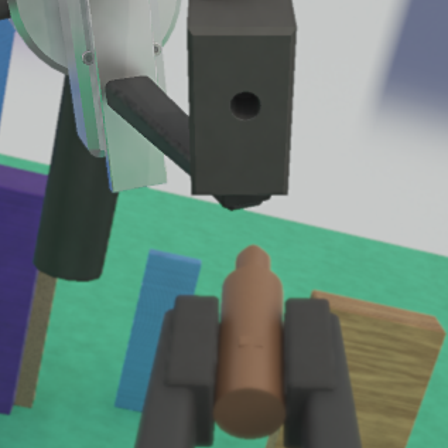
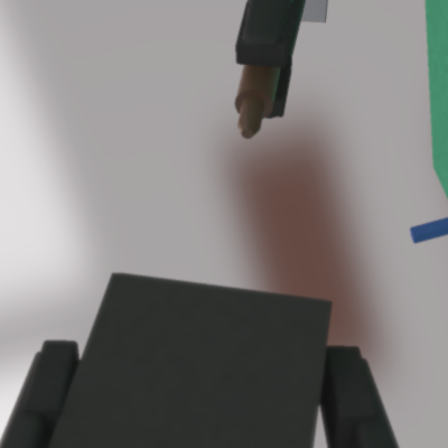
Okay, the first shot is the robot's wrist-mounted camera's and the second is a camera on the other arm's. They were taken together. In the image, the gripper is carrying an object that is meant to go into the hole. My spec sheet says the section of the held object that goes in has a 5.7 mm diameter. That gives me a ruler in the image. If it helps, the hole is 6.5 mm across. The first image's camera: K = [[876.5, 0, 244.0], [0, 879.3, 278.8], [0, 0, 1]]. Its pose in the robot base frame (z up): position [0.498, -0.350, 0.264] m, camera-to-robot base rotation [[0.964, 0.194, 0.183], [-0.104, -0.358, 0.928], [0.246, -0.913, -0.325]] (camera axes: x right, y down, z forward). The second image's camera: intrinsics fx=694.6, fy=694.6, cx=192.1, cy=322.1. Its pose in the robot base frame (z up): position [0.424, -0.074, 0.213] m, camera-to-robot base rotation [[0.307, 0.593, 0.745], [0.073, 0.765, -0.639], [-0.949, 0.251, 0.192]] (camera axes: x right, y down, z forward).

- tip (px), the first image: (253, 252)
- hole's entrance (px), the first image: (245, 106)
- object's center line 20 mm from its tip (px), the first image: (251, 331)
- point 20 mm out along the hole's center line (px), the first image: (248, 153)
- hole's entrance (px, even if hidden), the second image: (206, 318)
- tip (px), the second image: (247, 134)
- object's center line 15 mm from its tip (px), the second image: (256, 92)
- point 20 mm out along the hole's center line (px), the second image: (226, 242)
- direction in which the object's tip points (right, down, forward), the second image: [-0.19, 0.83, -0.52]
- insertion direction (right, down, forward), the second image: [-0.21, 0.81, -0.55]
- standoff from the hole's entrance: 54.8 mm
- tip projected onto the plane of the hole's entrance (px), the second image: (199, 316)
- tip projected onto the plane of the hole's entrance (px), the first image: (244, 100)
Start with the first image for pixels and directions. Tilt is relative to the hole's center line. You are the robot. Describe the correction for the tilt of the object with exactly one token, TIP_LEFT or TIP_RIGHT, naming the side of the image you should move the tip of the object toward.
TIP_LEFT
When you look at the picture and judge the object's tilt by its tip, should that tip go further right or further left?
The tip should go further left.
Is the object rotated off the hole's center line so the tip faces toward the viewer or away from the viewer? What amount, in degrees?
1.2° away
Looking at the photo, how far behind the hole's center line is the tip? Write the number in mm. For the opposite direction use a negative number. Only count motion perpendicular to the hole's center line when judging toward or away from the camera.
-1.4
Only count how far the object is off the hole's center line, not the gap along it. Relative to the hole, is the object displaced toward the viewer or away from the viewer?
Toward the viewer
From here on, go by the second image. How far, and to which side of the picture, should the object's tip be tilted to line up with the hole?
1.6° to the left
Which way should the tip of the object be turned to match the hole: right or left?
Left
